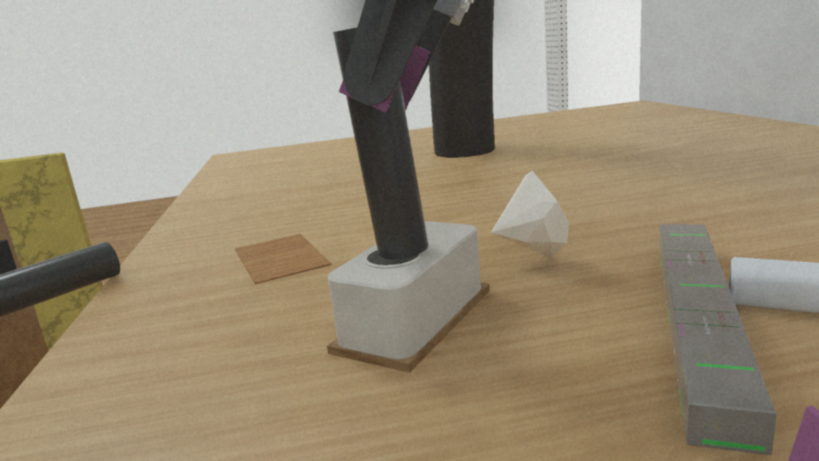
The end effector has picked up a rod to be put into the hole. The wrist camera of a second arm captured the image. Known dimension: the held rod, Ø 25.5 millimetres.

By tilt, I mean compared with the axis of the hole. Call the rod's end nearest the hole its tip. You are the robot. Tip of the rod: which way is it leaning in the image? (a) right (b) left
a
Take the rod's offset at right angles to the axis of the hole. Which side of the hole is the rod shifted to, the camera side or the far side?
The far side, 4.7 mm.
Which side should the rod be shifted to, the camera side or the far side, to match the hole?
The camera side, 4.7 mm.
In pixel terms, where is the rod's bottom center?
(403, 248)
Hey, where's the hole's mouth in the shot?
(393, 255)
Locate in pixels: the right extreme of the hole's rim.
(419, 252)
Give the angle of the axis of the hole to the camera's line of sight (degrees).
70
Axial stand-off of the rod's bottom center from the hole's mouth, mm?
1.1 mm
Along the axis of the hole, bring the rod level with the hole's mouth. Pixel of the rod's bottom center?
(403, 250)
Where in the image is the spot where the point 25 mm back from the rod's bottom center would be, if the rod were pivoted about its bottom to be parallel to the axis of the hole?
(398, 200)
